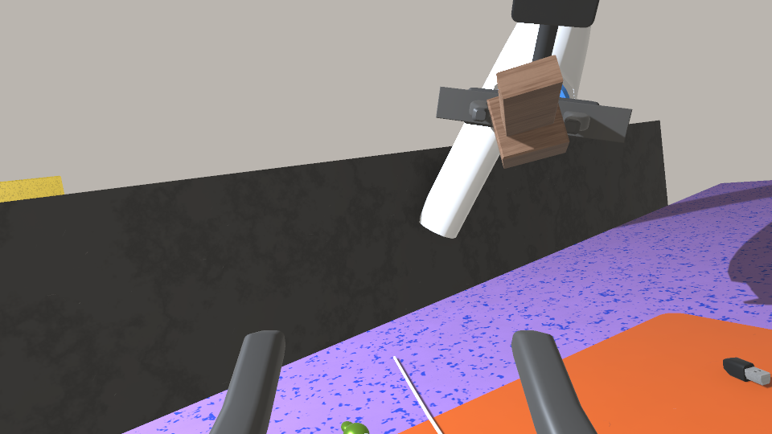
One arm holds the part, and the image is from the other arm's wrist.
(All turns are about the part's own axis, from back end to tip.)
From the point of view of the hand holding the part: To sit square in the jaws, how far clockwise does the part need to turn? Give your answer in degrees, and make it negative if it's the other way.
-25
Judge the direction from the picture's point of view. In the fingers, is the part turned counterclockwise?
yes
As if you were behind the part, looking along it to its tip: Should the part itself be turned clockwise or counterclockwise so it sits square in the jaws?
counterclockwise
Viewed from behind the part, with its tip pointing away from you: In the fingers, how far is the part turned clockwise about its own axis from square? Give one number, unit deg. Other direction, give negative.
25
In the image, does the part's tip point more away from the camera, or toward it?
toward
